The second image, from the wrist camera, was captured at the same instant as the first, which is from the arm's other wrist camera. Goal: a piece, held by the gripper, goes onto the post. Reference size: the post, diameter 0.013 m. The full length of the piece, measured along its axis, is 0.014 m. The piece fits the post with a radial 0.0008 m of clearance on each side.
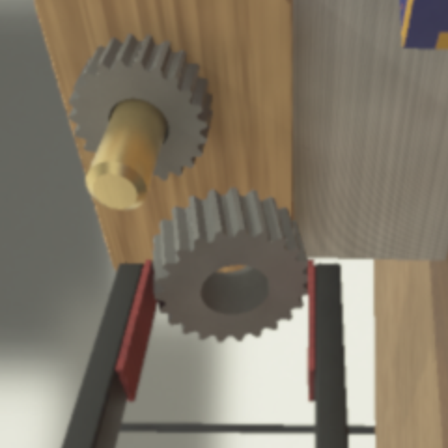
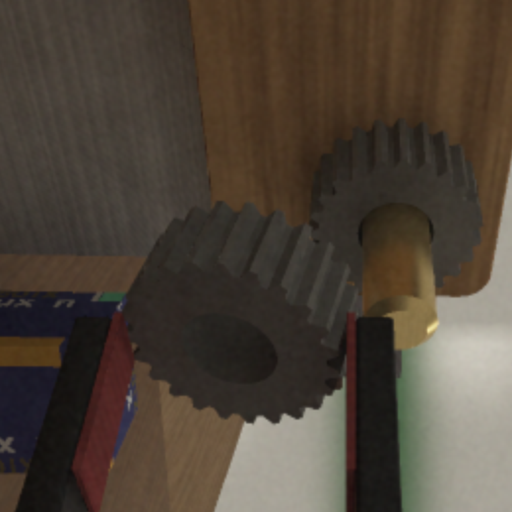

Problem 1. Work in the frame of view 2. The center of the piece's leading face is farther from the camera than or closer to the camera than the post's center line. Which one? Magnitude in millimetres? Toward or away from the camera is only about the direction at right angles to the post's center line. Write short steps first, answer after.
View 2: leading end at (255, 288), post at (400, 330)
View 1: leading end at (228, 248), post at (115, 191)
Let g be the gap along the axis, d the offset away from view 2's camera, and s the offset to the right in view 2
s ≈ -24.1 mm
In view 2 it looks -7.9 mm out along the axis: 0.7 g + 0.71 d + 0.08 s = -7.9
In view 1 it looks 2.8 mm out along the axis: 0.65 g - 0.69 d + 0.33 s = 2.8
Solving: g = 3.7 mm, d = -12.1 mm
Answer: closer, 12.1 mm
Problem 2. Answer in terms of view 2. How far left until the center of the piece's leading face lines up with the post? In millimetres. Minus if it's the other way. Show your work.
Leading end at (255, 288), post at (400, 330)
Gap along the axis ≈ 3.8 mm
Pushed straight on, it lands at (257, 272)
Its miss has a component of 144.6 px left
Scale that way ≈ 6.0 px/mm
Offset = 144.6 / 6.0 = 24.1 mm
Answer: -24.1
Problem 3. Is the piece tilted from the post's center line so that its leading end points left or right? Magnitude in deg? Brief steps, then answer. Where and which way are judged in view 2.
Leading end at (255, 288)
10 mm back along its center line: (237, 332)
If it were straight, that would be at (250, 332)
The difference has a component of 13.7 px left
At about 6.66 px/mm, that's 13.7 / 6.66 = 2.1 mm
Its rear end leans asin(2.1 / 10) = 12° that way, so its leading end points right
Answer: right, 12 degrees
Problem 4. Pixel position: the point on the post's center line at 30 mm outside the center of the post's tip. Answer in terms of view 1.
(79, 290)
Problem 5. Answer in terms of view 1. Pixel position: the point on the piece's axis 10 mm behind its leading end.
(233, 278)
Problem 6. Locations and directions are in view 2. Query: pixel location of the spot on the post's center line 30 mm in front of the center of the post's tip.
(408, 471)
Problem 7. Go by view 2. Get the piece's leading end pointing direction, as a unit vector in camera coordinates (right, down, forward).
[0.21, -0.72, 0.66]
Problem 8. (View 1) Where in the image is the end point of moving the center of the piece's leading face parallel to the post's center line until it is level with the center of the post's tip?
(229, 237)
